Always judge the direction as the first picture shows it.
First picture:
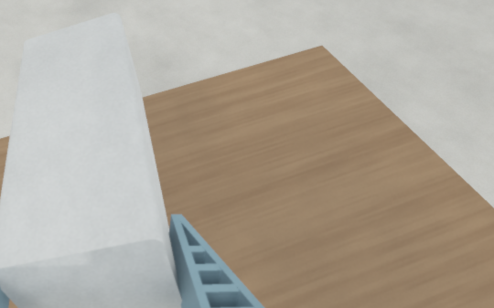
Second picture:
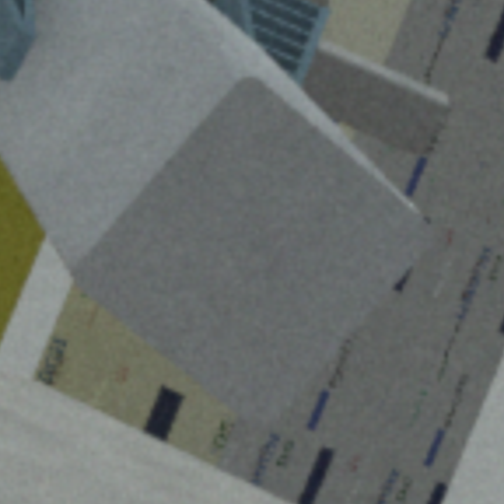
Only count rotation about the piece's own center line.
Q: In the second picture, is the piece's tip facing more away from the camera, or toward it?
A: toward

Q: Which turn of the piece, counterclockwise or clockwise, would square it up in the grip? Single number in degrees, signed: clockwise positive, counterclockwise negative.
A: 16
